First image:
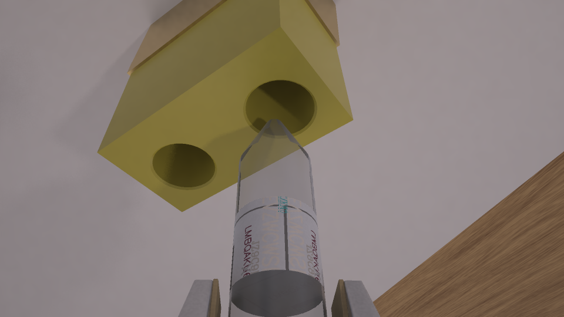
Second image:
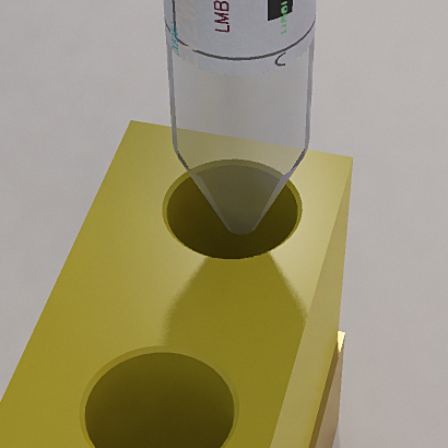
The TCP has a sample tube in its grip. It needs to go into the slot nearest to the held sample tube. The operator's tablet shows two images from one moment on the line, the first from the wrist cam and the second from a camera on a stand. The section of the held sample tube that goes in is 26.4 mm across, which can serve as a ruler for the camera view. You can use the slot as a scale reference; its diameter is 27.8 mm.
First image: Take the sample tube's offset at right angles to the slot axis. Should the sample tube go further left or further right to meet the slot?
right
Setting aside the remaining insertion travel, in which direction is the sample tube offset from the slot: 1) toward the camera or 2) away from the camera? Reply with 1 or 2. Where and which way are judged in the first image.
2
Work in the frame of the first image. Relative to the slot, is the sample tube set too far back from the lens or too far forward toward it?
Too far back from the lens, 5.9 mm.
